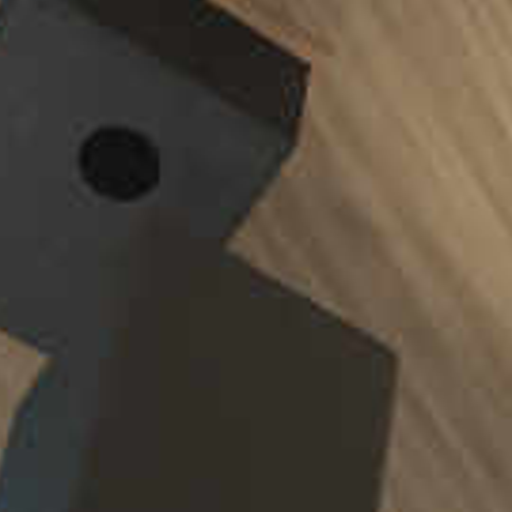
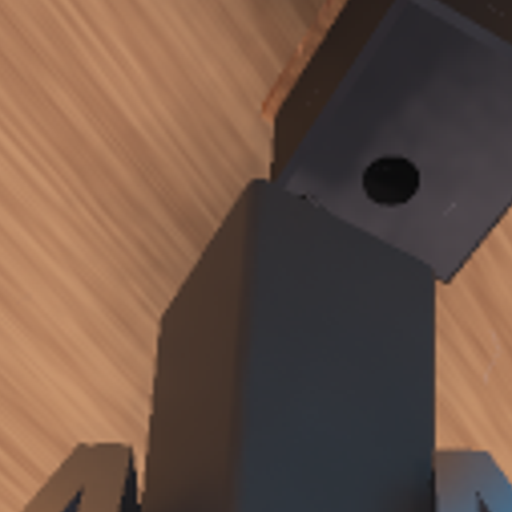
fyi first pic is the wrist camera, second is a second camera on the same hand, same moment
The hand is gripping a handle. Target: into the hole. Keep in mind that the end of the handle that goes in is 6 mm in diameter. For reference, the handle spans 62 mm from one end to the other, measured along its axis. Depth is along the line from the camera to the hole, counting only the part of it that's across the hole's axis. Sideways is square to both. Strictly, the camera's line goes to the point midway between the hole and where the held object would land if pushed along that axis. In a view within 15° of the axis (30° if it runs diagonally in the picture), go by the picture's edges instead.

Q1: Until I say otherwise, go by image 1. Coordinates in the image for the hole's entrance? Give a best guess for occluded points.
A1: [119, 163]
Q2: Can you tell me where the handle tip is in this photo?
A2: [228, 291]
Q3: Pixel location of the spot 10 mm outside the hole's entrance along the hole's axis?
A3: [101, 213]
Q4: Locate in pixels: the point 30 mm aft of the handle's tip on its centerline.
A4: [184, 491]
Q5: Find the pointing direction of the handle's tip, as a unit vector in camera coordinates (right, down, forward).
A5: [-0.05, -0.55, 0.83]
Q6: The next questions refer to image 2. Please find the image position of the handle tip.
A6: [299, 214]
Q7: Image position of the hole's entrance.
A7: [391, 181]
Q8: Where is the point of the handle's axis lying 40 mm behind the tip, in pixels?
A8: [286, 460]
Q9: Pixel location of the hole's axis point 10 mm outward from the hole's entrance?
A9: [392, 227]
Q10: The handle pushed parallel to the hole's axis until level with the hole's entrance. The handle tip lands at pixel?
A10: [303, 148]
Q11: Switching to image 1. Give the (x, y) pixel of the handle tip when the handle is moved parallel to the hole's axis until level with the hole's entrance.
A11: [244, 217]
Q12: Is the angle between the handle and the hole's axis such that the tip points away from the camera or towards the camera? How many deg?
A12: 0 degrees
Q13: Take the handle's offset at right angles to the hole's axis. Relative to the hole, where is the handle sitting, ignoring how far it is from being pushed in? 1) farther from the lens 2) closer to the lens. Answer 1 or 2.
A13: 1
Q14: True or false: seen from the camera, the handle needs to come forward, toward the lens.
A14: True
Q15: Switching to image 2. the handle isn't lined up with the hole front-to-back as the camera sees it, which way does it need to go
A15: back, away from the camera
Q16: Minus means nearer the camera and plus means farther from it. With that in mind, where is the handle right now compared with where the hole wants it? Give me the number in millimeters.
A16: -4.4 mm
